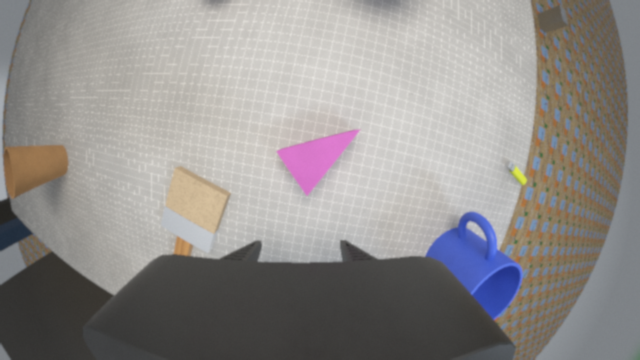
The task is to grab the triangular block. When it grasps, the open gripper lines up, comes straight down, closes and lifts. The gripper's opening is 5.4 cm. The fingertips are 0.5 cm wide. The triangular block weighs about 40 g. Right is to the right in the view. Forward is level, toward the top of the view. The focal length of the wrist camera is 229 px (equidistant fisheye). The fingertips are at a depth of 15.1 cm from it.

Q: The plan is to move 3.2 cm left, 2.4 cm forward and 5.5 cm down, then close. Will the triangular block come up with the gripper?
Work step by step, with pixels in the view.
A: Open fingertips: (238, 190) and (297, 189)
Their height above the table: 1.6 cm
Way in: a finger hits the triangular block at (302, 189).
Answer: No.

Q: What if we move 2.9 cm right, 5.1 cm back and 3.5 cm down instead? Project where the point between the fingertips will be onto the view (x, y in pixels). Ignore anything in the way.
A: (336, 274)

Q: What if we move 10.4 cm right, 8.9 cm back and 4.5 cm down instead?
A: (402, 291)
